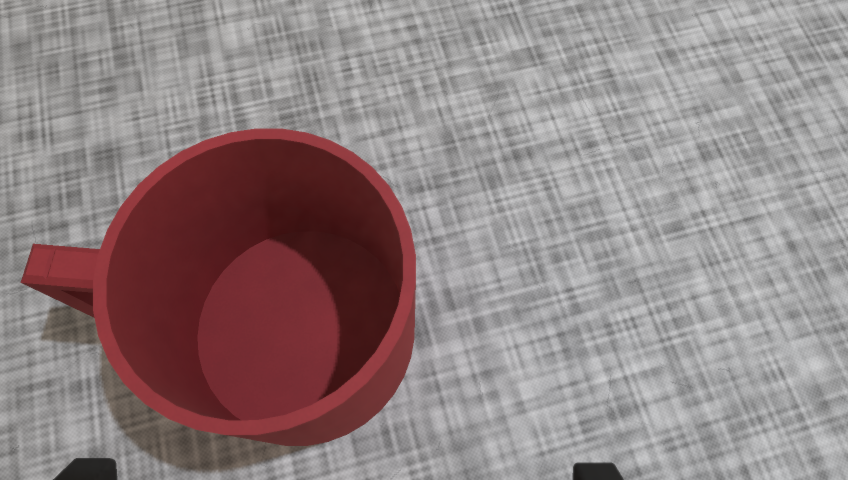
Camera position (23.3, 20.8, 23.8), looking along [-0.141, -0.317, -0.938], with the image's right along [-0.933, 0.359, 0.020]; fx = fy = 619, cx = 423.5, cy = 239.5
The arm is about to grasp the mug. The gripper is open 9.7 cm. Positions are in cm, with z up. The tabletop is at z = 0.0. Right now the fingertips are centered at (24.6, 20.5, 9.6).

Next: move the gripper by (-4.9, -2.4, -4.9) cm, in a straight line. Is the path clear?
No

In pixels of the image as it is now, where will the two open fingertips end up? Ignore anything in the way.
(330, 335) and (641, 339)
